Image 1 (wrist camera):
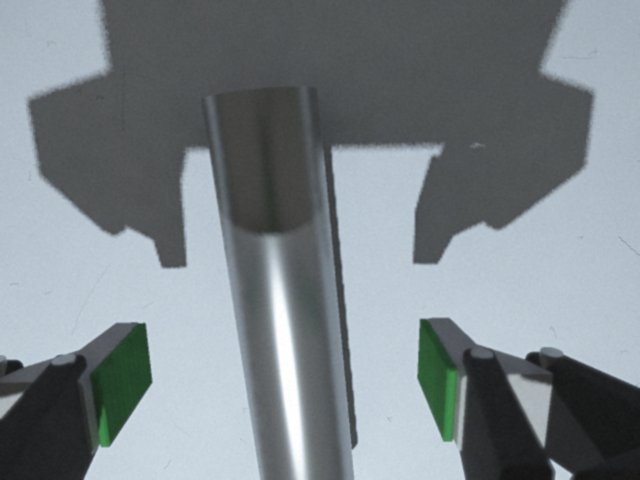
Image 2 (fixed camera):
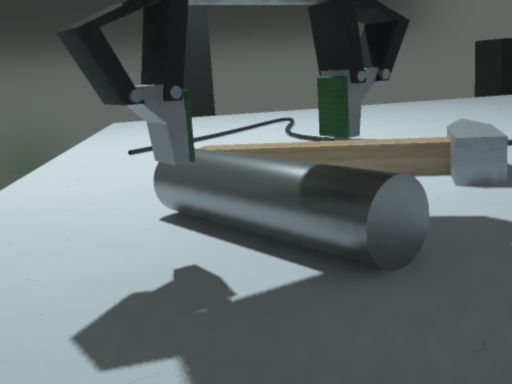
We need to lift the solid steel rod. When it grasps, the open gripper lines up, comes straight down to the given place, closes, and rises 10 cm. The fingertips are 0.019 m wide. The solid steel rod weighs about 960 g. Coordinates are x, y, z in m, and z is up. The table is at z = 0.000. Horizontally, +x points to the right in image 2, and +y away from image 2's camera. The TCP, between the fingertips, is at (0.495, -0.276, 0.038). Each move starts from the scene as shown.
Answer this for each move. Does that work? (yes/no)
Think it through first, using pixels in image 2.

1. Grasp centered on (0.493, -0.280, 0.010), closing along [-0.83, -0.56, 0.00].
Open fingertips: (185, 231) and (330, 198)
Their height above the table: 0.010 m
Way in: clear.
The fingers overlap it by 0.023 m from their tips.
Width at the pads: 0.034 m
Once gripped, the pads press on it head-on.
Weight: about 960 g
Center of mass: (267, 196), 0.002 m horizontally from the middle of where it's gripped
The pads can hold that.
Answer: yes

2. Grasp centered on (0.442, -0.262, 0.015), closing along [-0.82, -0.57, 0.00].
Open fingertips: (70, 217) and (221, 187)
Their height above the table: 0.015 m
Way in: a finger hits the solid steel rod at (229, 152).
Answer: no

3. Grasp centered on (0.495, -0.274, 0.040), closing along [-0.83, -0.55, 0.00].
Open fingertips: (186, 153) and (332, 131)
Their height above the table: 0.040 m
Way in: clear.
Between the pads: nothing. They close 0.007 m short of it.
Answer: no
